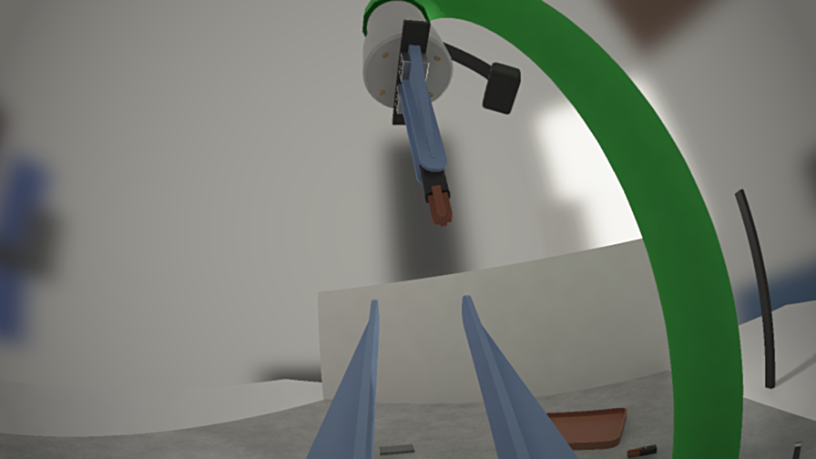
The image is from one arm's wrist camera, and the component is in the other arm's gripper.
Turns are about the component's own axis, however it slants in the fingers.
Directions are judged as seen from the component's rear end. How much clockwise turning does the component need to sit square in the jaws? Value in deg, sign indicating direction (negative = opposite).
-16

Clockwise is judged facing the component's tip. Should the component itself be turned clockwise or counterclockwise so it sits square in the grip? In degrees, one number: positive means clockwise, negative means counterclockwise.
+16
